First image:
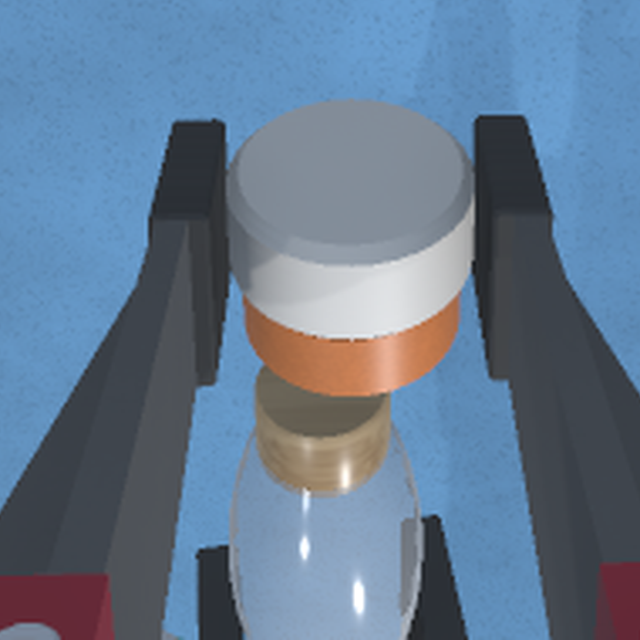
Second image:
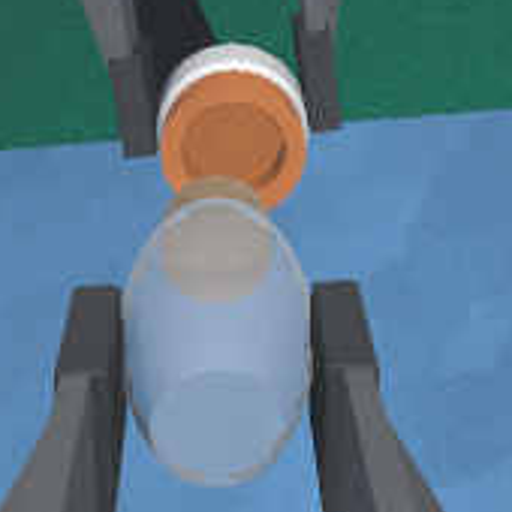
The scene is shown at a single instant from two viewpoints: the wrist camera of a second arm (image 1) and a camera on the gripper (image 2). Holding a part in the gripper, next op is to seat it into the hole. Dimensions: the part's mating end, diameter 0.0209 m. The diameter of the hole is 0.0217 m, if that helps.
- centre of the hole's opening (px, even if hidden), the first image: (352, 308)
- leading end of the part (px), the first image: (322, 382)
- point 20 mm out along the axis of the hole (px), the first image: (353, 412)
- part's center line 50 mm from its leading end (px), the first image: (327, 604)
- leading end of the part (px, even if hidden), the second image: (215, 223)
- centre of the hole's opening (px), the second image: (233, 153)
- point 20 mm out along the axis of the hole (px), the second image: (235, 194)
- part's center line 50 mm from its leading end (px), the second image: (217, 376)
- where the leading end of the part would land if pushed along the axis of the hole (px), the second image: (215, 179)
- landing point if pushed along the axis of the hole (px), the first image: (319, 280)
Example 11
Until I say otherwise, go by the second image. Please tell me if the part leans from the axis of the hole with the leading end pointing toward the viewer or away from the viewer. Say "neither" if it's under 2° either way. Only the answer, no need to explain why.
neither
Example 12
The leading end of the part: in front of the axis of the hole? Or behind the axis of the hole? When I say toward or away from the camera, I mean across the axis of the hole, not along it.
behind
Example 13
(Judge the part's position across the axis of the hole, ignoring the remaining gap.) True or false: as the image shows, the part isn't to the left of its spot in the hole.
False
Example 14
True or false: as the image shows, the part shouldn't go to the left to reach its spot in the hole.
True
